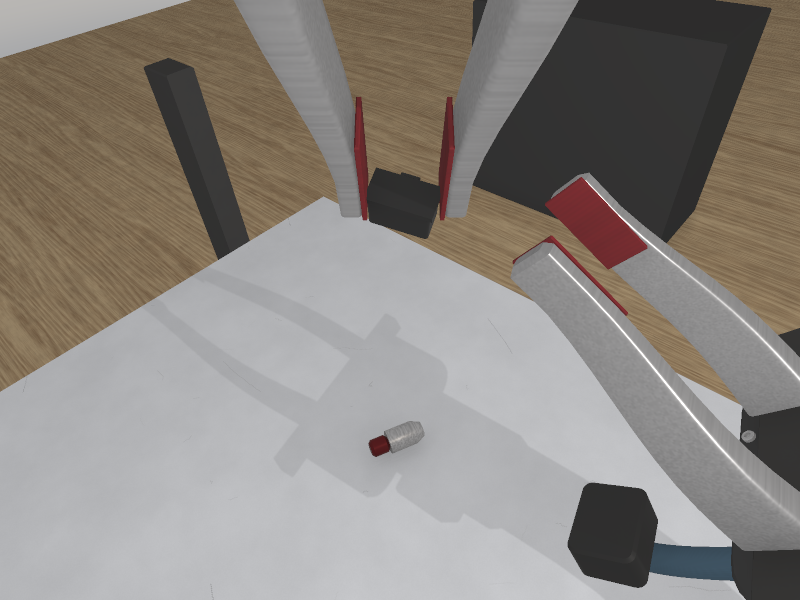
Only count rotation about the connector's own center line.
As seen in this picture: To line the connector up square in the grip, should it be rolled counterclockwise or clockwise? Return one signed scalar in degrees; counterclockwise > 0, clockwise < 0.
+19
